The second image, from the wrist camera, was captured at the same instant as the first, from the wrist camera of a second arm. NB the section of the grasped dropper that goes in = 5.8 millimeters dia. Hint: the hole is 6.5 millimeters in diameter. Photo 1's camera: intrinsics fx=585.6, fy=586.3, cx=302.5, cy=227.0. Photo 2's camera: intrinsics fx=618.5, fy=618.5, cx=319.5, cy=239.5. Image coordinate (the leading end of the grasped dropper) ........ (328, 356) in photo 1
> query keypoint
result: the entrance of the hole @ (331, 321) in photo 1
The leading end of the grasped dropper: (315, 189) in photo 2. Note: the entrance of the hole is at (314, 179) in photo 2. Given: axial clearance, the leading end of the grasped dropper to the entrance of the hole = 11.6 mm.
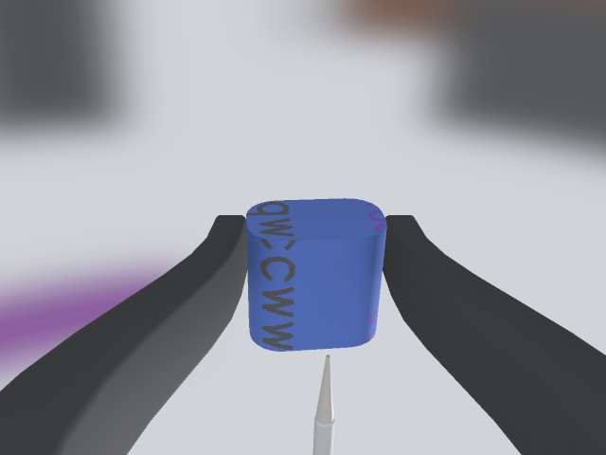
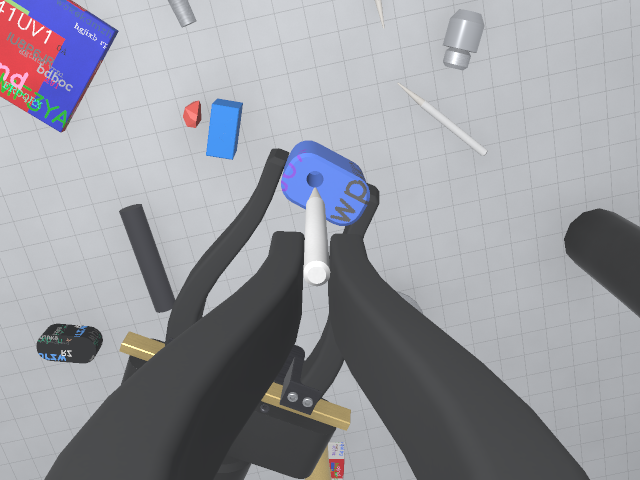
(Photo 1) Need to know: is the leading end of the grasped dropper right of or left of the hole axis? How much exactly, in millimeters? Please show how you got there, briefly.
Tip at (328, 356), hole at (331, 321)
Gap along the axis ≈ 11.6 mm
Pushed straight in, it lands at (329, 324)
Its miss has a component of 1.3 px left
Scale that way ≈ 3.55 px/mm
Offset = 1.3 / 3.55 = 0.4 mm
Answer: left, 0.4 mm

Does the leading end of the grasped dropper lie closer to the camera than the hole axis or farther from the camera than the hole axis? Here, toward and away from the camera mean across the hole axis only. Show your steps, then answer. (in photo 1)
Tip at (328, 356), hole at (331, 321)
Gap along the axis ≈ 11.6 mm
Pushed straight in, it lands at (329, 324)
Its miss has a component of 2.6 px closer to the camera
Scale that way ≈ 2.22 px/mm
Offset = 2.6 / 2.22 = 1.2 mm
Answer: closer
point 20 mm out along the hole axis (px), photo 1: (328, 375)
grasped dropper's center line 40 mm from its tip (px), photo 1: (322, 450)
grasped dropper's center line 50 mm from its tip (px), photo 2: (315, 226)
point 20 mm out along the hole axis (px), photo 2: (315, 190)
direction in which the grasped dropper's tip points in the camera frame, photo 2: [-0.01, -0.30, 0.95]
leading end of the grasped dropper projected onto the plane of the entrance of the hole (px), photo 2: (315, 182)

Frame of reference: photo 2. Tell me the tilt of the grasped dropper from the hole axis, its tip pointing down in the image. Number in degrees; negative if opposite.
0
